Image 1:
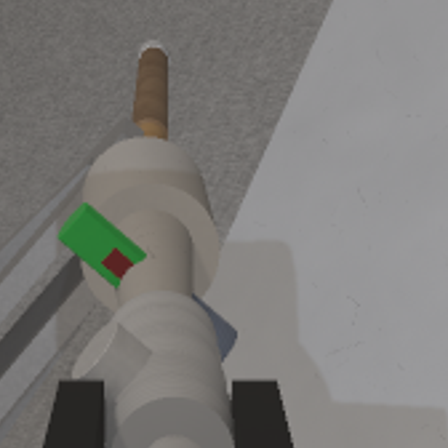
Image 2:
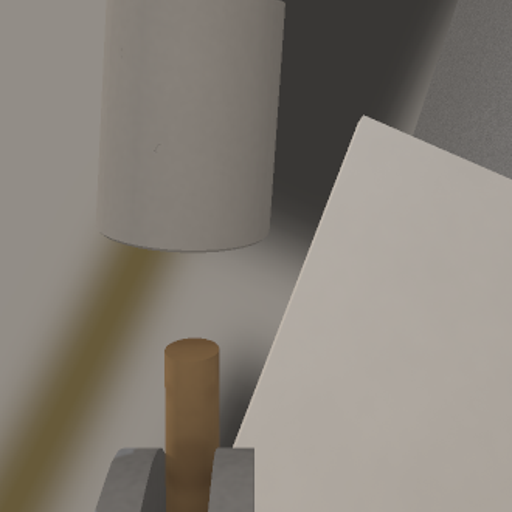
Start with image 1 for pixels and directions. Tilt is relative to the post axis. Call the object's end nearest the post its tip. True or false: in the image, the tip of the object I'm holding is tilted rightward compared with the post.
False

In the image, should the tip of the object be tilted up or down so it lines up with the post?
down

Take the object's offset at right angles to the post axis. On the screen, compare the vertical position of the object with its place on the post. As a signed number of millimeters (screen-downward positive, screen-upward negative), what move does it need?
+1 mm

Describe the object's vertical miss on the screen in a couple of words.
Too far up

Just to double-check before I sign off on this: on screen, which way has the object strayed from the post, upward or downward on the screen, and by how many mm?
Upward, 1 mm
